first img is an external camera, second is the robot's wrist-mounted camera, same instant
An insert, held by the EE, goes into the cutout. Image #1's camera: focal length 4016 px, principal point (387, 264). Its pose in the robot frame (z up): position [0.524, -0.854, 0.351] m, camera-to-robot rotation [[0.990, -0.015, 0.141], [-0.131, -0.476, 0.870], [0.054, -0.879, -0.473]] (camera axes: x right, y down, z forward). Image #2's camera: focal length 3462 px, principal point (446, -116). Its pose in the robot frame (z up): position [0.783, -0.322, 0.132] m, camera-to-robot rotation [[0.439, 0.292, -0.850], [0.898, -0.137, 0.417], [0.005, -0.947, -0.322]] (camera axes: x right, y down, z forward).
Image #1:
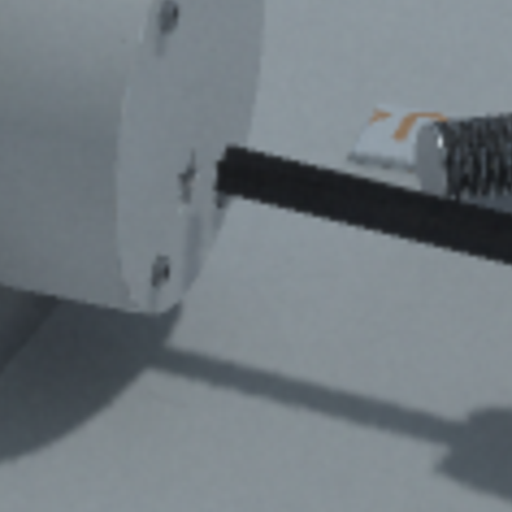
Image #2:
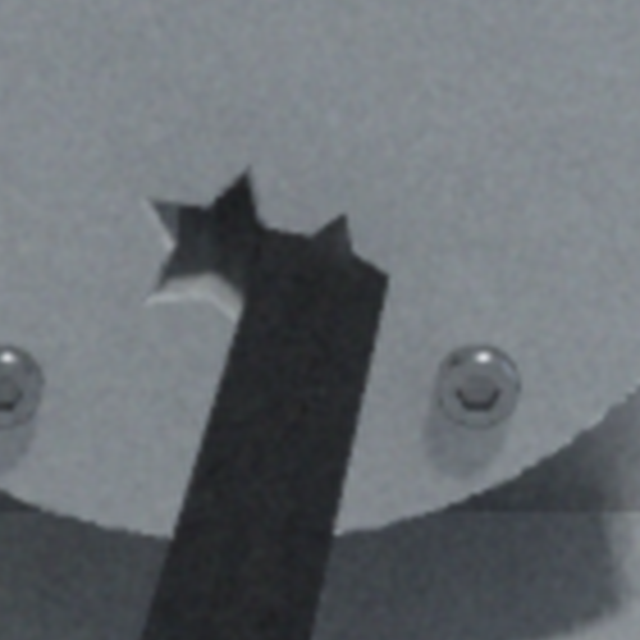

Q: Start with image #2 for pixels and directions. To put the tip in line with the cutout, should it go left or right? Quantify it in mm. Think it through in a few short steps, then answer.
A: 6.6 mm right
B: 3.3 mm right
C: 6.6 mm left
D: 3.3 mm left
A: Tip at (320, 269), cutout at (221, 251)
Gap along the axis ≈ 3.8 mm
Pushed straight in, it lands at (322, 245)
Its miss has a component of 99.6 px right
Scale that way ≈ 15.08 px/mm
Offset = 99.6 / 15.08 = 6.6 mm
So: C

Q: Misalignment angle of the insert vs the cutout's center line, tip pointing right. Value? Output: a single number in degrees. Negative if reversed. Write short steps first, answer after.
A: Tip at (320, 269)
30 mm back along its center line: (261, 495)
If it were straight, that would be at (308, 494)
The difference has a component of 47.1 px left
At about 17.52 px/mm, that's 47.1 / 17.52 = 2.7 mm
Its tail end leans asin(2.7 / 30) = 5° that way, so its tip points right
So: 5

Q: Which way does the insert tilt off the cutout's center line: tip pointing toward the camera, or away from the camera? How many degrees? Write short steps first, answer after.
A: If it were straight, the insert would be seen about 25° from end-on
It's seen about 26° from end-on
Its tail end leans 26 - 25 = 1° away from the camera, so its tip points toward the camera
So: 1° toward

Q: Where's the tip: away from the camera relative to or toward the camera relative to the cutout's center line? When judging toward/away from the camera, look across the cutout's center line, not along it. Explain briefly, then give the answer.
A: Image #2: tip at (320, 269), cutout at (221, 251)
Image #1: tip at (223, 169), cutout at (188, 183)
Let g be the gap along the axis, d the offset away from image #2's camera, and s the offset to the right in image #2
s ≈ 6.6 mm
In image #2 it looks 0.5 mm out along the axis: 0.42 g + 0.91 d - 0.03 s = 0.5
In image #1 it looks 5.3 mm out along the axis: 0.96 g + 0.12 d + 0.27 s = 5.3
Solving: g = 3.8 mm, d = -1.0 mm
So: Toward
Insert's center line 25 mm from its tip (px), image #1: (355, 202)
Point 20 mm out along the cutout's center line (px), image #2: (205, 390)
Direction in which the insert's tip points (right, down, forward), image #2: [0.08, -0.32, 0.94]
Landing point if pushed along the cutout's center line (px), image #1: (202, 165)

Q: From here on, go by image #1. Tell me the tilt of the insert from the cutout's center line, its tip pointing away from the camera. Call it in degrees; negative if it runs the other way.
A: 4

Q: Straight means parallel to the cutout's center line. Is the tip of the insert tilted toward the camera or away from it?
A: away
